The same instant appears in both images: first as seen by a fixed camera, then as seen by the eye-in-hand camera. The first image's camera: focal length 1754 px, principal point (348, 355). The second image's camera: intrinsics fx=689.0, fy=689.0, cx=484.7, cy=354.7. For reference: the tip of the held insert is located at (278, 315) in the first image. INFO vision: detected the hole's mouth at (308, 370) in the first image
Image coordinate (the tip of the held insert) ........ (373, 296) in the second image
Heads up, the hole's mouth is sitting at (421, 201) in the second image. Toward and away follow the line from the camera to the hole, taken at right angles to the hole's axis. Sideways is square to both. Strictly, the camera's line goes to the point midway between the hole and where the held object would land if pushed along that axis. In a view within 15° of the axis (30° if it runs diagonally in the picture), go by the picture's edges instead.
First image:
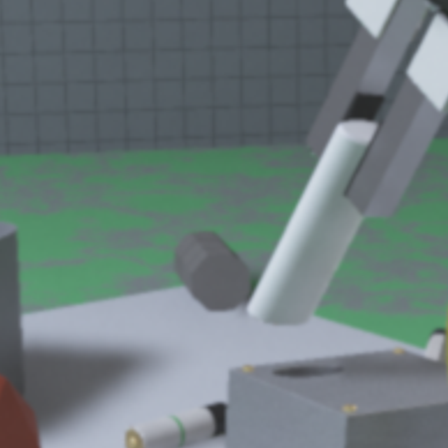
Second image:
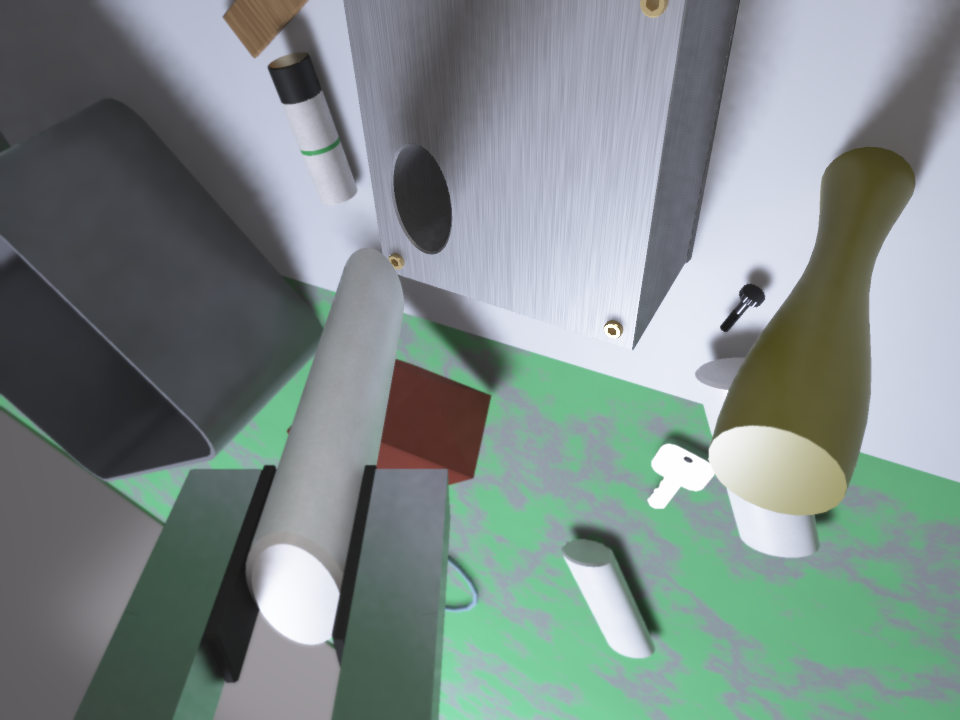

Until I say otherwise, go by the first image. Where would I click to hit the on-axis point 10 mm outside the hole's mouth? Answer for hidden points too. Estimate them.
(309, 345)
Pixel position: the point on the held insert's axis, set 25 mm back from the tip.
(304, 264)
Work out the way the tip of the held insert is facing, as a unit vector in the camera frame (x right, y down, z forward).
[-0.41, 0.75, 0.52]
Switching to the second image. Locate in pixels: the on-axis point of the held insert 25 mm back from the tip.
(358, 356)
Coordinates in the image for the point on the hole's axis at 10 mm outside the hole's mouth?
(399, 220)
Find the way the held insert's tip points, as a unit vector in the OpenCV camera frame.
[0.01, -0.61, 0.80]
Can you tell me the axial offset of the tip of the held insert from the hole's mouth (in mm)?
23
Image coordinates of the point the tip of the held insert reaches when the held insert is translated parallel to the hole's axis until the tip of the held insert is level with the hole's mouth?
(423, 249)
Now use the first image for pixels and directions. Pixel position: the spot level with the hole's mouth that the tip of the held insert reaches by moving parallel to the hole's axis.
(275, 373)
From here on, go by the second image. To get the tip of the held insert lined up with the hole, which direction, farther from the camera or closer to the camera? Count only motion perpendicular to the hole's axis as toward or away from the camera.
Closer
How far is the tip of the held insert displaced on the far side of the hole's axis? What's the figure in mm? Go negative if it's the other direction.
11
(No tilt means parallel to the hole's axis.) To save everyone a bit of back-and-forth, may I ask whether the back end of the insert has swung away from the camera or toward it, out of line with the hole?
Toward
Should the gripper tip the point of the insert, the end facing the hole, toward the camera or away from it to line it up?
Toward the camera
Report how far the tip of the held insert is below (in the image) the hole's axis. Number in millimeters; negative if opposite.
10
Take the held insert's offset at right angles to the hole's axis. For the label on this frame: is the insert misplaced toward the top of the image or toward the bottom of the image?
Bottom
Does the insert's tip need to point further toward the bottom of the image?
Yes
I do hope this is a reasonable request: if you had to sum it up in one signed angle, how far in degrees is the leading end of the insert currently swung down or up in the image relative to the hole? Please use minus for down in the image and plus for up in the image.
+16.7°
